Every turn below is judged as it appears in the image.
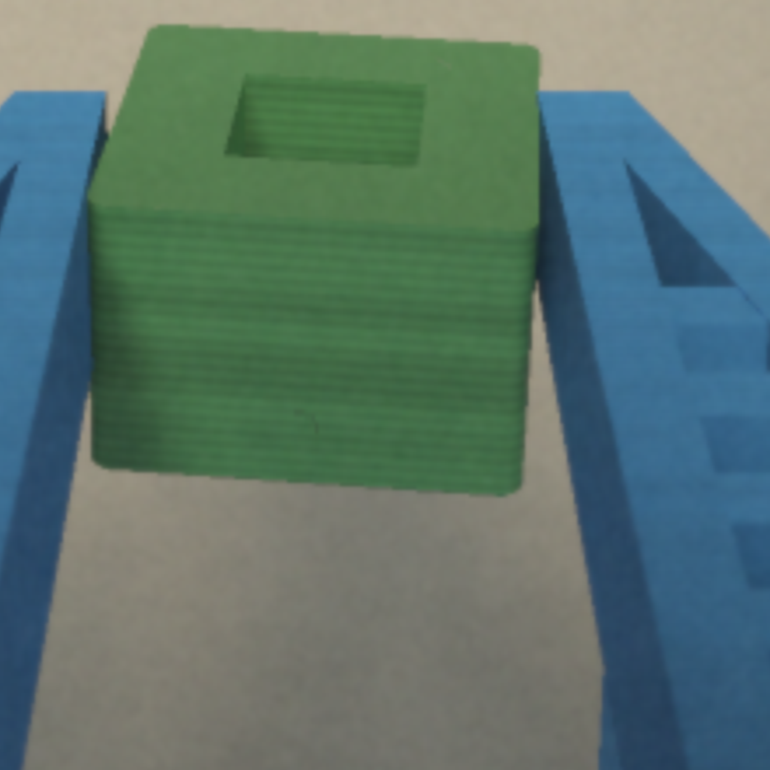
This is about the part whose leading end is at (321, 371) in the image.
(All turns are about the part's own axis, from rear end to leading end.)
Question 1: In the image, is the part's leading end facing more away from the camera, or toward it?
away
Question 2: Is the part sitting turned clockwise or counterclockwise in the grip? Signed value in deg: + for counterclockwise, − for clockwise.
-5
